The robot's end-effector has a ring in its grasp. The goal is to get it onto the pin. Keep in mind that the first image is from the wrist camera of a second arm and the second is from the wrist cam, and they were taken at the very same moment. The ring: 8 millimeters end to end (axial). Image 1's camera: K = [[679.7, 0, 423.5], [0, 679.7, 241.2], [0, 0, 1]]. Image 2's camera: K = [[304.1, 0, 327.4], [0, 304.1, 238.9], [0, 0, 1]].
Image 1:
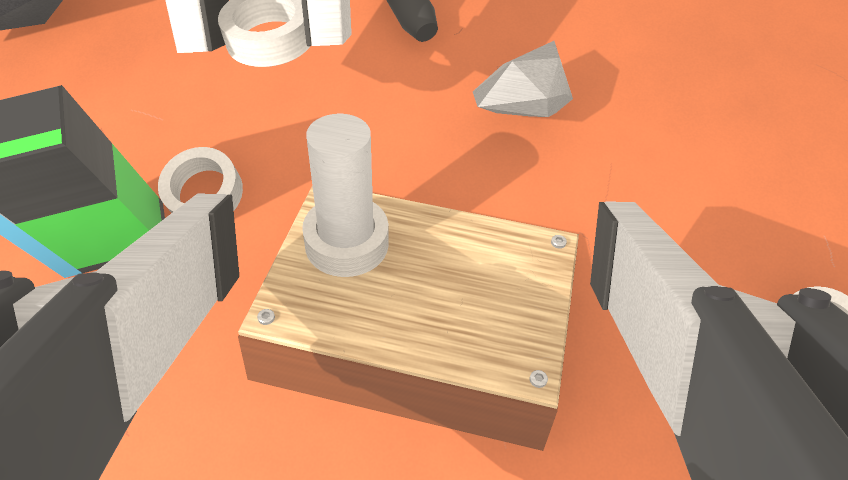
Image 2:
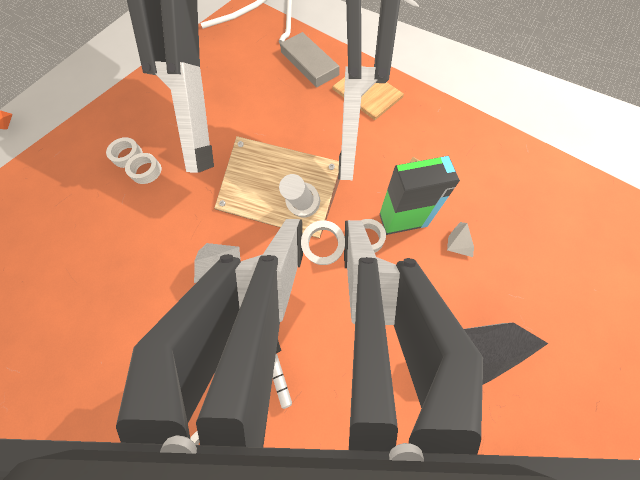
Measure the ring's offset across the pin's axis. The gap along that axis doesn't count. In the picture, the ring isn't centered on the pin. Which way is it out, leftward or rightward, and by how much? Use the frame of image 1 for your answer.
Leftward, 13.9 mm
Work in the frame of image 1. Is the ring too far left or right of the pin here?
left
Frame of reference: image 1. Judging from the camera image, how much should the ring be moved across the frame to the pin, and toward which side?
13.9 mm toward the right
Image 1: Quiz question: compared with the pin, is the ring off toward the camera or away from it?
Away from it
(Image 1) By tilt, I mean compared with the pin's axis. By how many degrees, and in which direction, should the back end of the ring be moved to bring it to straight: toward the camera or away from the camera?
3°, away from the camera
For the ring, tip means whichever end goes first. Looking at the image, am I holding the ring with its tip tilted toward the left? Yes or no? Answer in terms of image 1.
No
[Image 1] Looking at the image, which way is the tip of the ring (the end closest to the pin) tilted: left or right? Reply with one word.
right
